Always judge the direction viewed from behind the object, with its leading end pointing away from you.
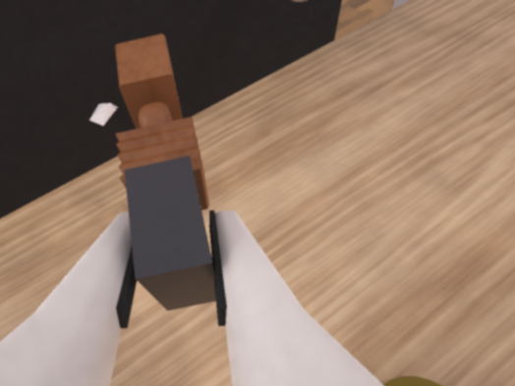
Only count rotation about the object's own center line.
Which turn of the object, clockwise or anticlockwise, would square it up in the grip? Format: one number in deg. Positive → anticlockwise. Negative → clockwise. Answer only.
-7.1
